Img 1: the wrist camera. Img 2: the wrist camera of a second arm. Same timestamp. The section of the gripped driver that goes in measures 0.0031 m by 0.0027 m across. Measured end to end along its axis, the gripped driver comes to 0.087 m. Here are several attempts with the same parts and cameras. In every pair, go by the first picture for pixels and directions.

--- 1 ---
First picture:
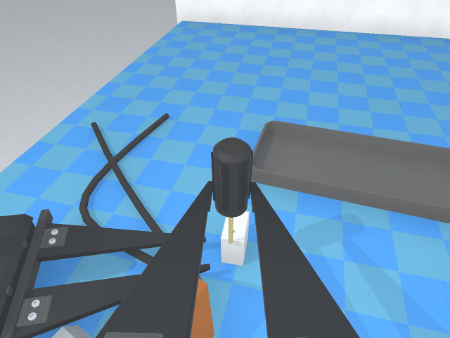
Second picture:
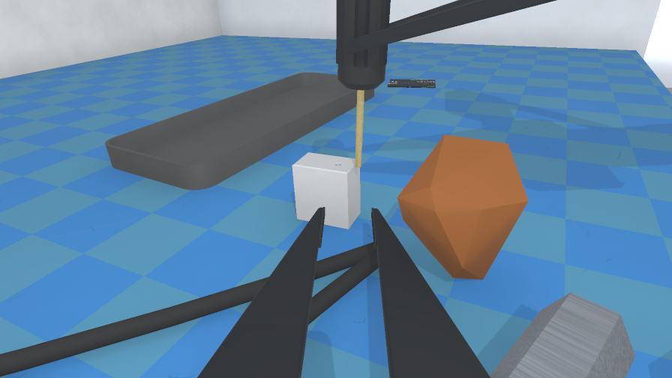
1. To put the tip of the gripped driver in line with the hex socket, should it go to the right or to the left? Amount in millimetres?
Right, 1.4 mm
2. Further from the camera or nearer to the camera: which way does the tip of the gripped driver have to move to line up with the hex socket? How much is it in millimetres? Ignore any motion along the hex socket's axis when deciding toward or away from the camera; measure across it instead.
Further, 9.9 mm
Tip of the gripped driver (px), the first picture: (230,242)
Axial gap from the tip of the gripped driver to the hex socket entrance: 0.2 mm

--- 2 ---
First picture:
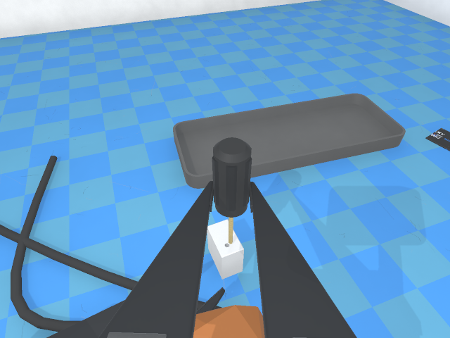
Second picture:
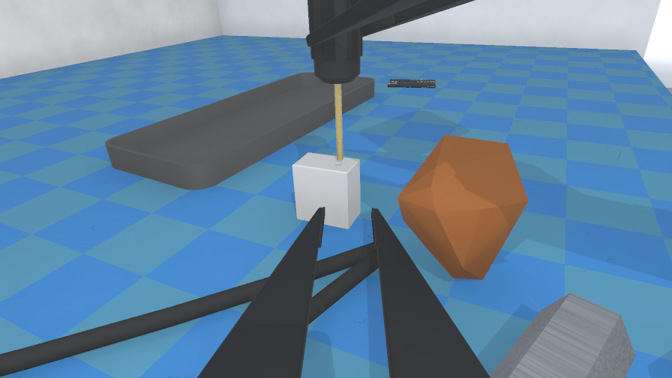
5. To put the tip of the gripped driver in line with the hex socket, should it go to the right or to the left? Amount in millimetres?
Left, 2.4 mm
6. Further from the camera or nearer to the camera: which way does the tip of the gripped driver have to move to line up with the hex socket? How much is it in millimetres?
Nearer, 1.3 mm
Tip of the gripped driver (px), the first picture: (230,242)
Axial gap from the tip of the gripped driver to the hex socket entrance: 1.6 mm

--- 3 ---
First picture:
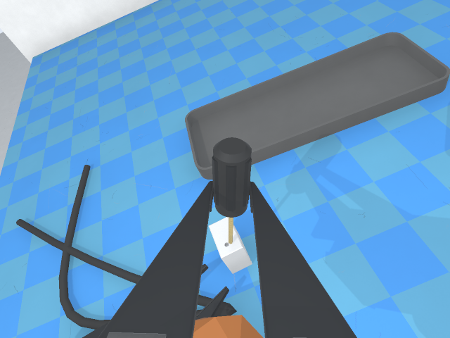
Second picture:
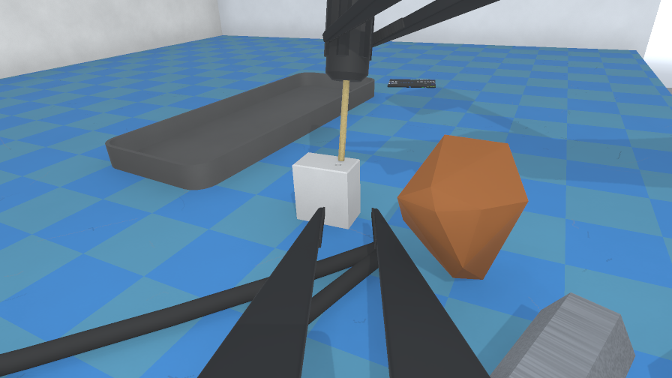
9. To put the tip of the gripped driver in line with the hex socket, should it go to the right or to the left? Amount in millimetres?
Left, 3.1 mm
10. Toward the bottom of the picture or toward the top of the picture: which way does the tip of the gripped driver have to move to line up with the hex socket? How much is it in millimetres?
Down, 1.0 mm
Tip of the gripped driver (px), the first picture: (230,242)
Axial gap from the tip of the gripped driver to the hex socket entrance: 0.6 mm

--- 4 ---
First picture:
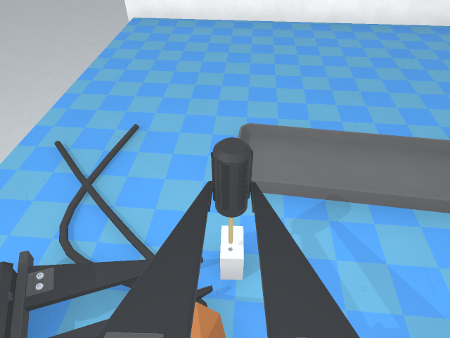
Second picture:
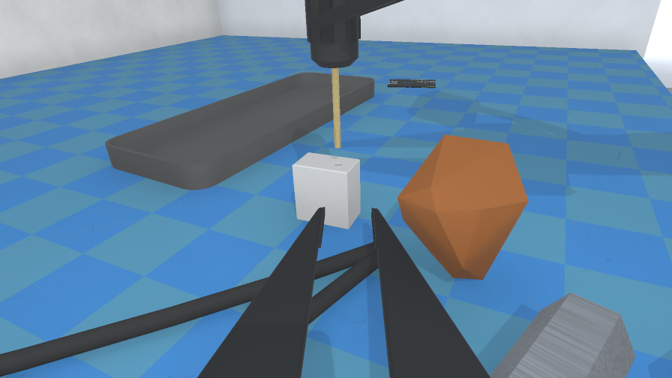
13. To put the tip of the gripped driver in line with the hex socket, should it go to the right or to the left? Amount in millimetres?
0.0 mm
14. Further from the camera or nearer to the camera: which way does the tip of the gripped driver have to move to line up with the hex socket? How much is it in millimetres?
0.0 mm
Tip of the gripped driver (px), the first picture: (230,242)
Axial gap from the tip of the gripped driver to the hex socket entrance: 8.7 mm

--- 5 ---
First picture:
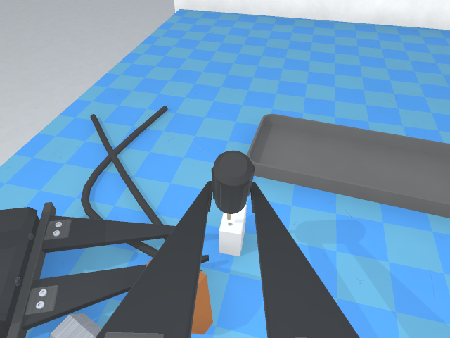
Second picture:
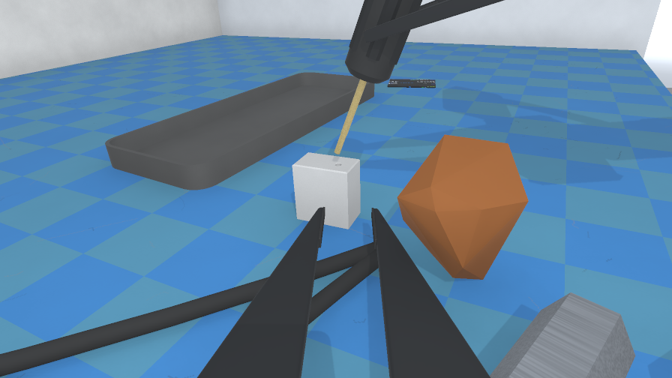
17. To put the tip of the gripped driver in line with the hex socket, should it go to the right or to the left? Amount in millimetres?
Right, 1.1 mm
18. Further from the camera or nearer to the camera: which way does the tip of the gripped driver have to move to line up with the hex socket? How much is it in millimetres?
Nearer, 0.2 mm
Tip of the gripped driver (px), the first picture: (228,218)
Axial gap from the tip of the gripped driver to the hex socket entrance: 6.4 mm
